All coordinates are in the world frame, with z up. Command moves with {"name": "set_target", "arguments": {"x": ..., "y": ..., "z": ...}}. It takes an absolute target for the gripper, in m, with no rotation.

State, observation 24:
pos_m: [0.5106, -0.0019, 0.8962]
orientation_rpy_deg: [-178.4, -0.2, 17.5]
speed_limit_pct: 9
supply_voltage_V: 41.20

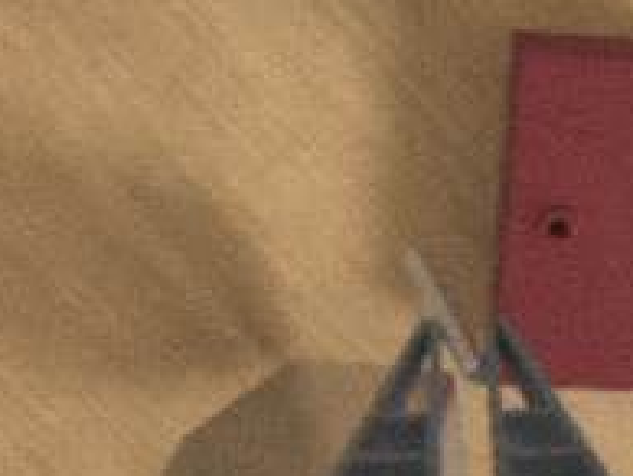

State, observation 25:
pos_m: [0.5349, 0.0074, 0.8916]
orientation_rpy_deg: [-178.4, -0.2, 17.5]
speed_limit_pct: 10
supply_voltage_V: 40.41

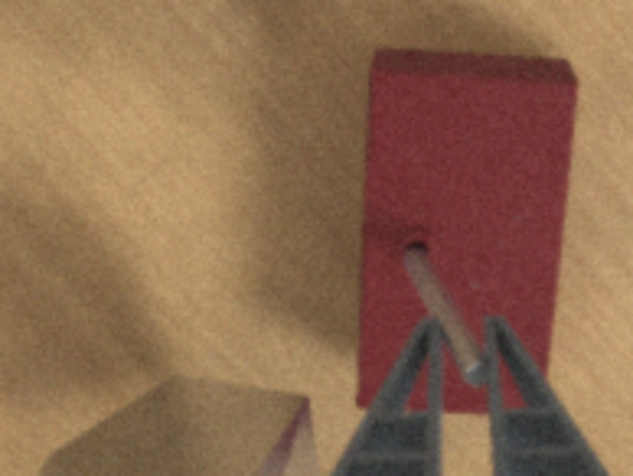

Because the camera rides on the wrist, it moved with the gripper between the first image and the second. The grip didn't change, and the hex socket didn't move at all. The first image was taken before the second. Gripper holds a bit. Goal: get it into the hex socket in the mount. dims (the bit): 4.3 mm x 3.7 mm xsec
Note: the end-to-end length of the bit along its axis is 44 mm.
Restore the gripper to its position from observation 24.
{"name": "set_target", "arguments": {"x": 0.5106, "y": -0.0019, "z": 0.8962}}
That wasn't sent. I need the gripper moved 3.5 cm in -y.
{"name": "set_target", "arguments": {"x": 0.5349, "y": -0.0276, "z": 0.8916}}
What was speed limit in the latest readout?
10%
